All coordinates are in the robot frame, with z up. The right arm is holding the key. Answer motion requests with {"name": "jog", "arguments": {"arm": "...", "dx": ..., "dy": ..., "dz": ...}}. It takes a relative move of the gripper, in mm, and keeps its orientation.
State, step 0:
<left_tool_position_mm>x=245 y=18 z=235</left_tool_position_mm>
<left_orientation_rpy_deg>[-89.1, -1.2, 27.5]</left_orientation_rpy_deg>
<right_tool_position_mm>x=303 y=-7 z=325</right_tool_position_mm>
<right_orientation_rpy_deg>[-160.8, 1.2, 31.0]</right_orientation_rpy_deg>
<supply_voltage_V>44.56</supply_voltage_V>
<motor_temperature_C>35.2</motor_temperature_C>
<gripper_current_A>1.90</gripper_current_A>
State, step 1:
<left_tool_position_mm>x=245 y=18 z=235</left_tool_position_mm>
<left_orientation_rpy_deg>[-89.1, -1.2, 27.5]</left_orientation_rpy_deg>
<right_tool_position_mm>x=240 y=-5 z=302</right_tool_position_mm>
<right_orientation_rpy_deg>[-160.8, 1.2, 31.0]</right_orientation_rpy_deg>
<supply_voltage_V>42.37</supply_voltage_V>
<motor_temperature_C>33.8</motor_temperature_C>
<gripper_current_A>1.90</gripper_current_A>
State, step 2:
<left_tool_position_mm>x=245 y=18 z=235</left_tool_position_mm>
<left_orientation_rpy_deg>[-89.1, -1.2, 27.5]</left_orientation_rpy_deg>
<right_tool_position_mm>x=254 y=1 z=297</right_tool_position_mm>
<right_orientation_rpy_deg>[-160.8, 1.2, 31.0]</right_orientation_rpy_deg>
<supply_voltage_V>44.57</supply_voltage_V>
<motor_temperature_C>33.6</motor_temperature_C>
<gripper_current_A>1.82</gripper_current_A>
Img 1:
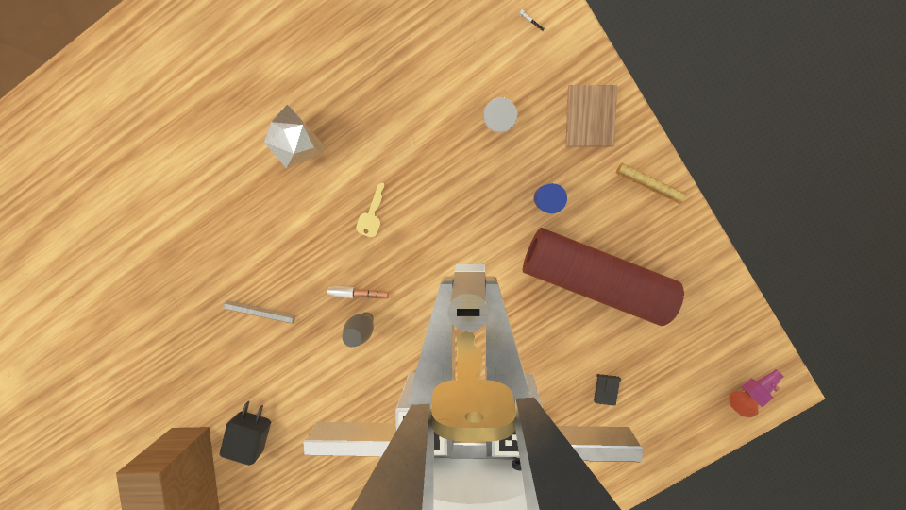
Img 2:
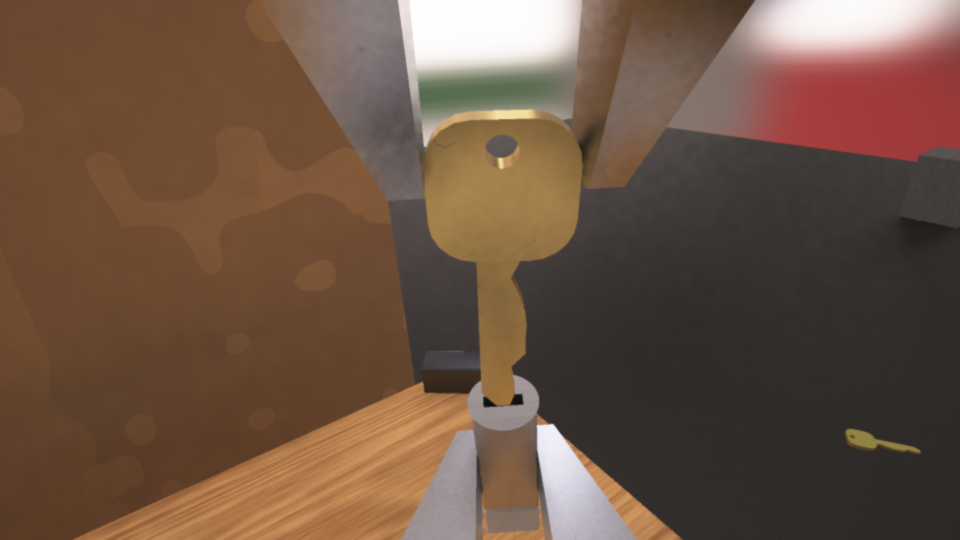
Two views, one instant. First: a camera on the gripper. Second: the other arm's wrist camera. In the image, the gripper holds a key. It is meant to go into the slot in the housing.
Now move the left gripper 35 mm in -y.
{"name": "jog", "arguments": {"arm": "left", "dx": 0, "dy": -35, "dz": 0}}
